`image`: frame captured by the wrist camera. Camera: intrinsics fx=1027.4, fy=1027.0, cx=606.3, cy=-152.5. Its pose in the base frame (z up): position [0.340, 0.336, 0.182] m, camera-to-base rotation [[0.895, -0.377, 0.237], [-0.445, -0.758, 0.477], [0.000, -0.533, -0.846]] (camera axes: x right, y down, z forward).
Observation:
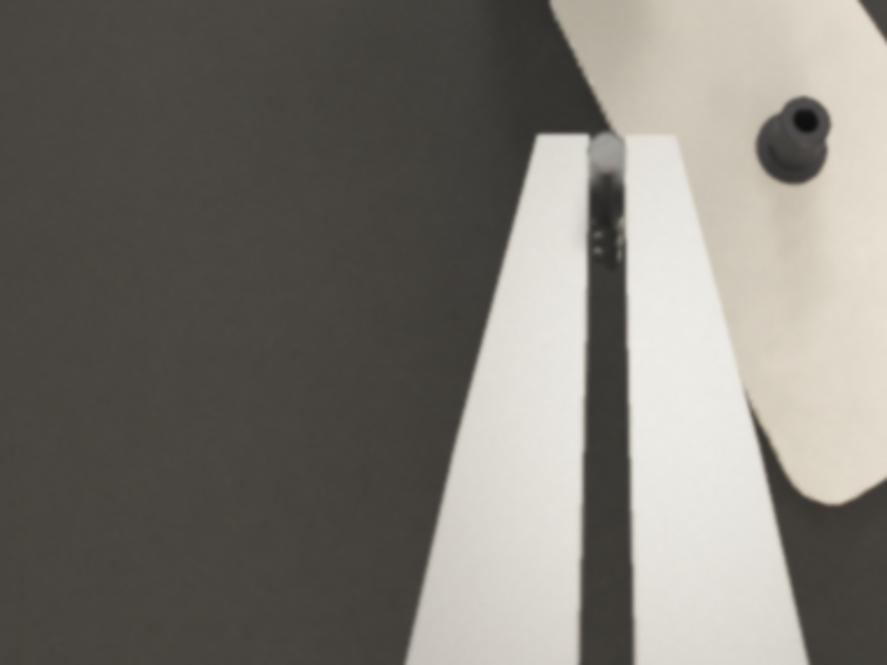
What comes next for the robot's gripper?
Move the held object 32.0 mm right and 22.8 mm up in the image. Then guide it straight in.
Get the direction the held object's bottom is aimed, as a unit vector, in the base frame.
[0.00, 0.00, -1.00]
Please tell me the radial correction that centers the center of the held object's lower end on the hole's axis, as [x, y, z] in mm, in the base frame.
[38.8, 6.2, 0.0]
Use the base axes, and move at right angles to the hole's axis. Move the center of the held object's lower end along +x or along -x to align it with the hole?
+x
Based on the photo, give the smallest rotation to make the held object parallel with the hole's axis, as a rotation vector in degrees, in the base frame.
[0, 0, 0]
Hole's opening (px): x=806, y=120
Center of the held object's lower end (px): x=606, y=259
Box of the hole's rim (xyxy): [793, 107, 819, 133]
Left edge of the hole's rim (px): x=793, y=120
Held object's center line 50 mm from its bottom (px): x=606, y=161
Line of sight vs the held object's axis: 10 deg
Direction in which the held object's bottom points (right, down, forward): [0.00, 0.53, 0.85]
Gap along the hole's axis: 9.7 mm
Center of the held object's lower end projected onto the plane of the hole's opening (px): x=606, y=272
